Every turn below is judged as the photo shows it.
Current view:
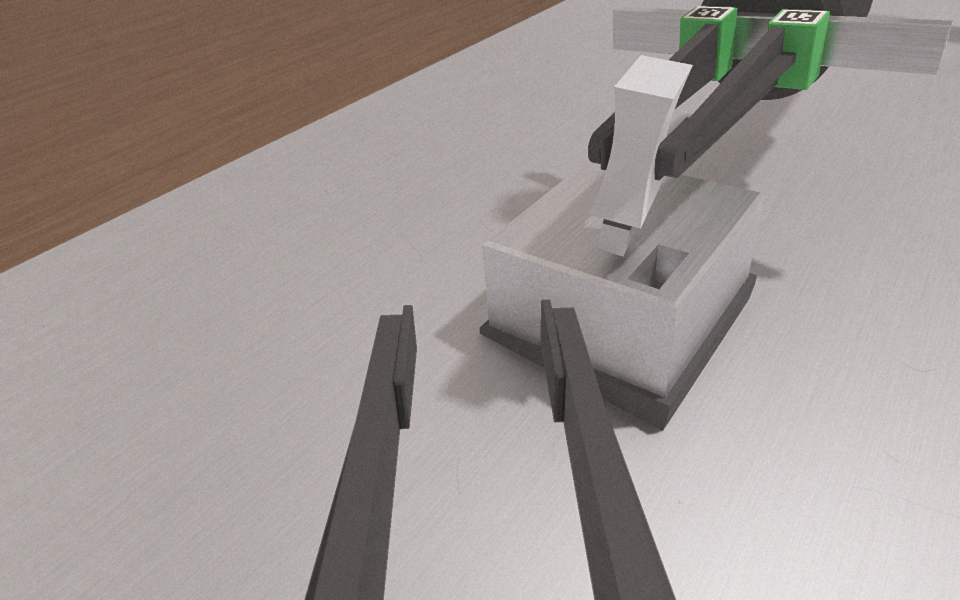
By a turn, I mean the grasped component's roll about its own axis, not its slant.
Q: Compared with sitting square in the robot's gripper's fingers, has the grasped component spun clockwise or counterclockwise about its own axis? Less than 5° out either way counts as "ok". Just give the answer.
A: Counterclockwise
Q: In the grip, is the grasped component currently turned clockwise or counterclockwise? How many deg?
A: Counterclockwise, 14°
